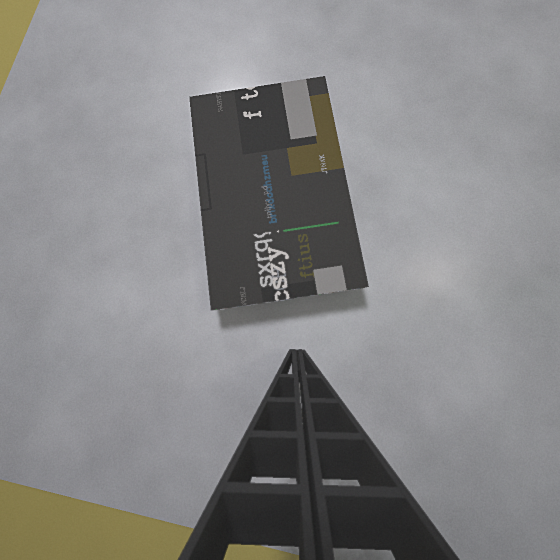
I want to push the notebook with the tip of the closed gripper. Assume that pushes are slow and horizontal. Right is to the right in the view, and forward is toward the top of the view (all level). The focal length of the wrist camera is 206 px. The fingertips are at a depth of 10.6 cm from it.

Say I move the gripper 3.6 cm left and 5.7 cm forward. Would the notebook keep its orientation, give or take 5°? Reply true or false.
false

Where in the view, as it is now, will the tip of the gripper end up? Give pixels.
[231, 247]

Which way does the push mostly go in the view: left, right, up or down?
up

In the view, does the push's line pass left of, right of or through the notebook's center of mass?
Left of it
